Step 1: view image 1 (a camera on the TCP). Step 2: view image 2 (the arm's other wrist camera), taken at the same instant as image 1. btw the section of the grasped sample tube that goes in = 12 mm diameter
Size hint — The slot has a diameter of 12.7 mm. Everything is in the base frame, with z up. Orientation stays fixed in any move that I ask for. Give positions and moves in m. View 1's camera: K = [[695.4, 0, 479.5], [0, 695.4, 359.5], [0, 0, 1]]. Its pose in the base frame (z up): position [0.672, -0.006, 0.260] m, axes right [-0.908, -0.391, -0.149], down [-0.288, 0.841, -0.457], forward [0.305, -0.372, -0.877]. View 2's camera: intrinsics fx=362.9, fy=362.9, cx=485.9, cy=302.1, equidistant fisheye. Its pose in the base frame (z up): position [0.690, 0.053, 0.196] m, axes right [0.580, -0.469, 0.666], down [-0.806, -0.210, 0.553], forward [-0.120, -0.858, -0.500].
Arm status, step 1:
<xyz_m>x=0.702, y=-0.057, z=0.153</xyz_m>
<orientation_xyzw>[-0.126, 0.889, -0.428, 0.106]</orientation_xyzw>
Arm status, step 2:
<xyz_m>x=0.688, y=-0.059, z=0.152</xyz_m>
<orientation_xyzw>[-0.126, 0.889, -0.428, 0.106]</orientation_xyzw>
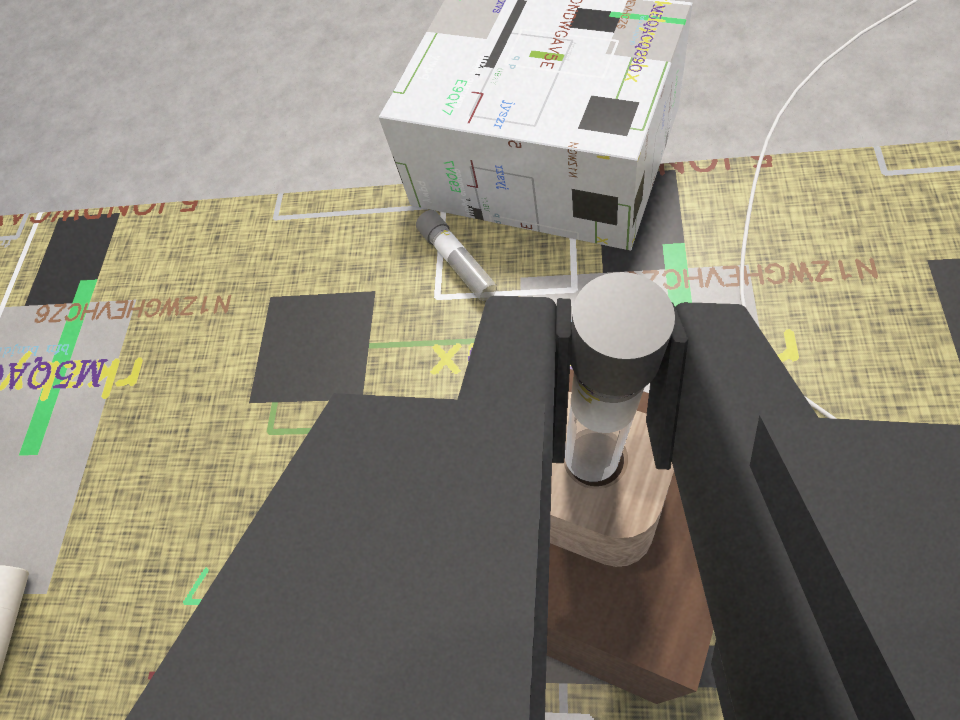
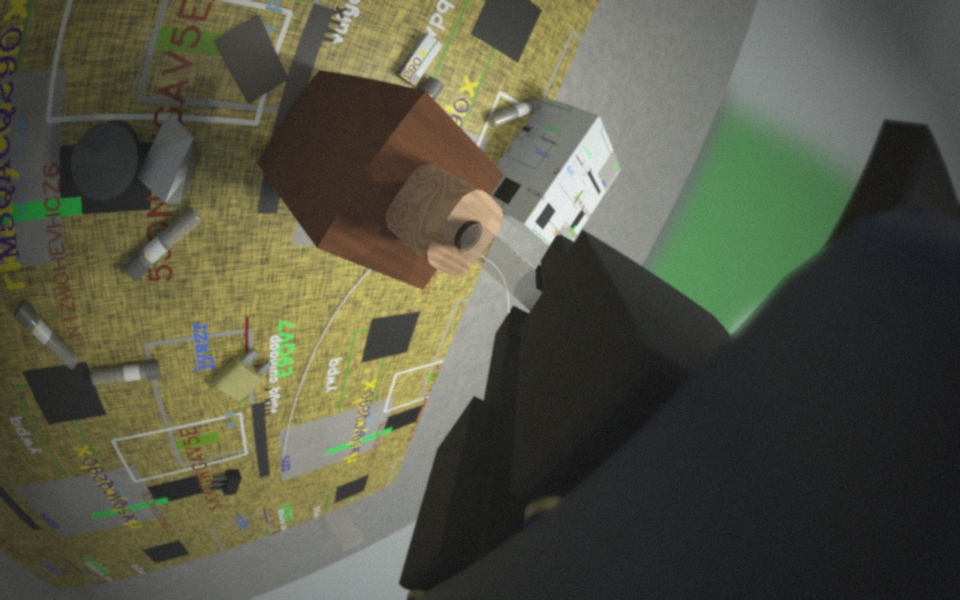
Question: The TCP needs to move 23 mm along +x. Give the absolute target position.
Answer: x=0.711, y=-0.059, z=0.152
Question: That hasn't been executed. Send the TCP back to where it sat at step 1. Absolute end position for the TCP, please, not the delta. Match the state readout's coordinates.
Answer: x=0.702, y=-0.057, z=0.153
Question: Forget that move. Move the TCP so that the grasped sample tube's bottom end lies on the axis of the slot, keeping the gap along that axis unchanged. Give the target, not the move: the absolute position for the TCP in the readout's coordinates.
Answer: x=0.687, y=-0.060, z=0.152
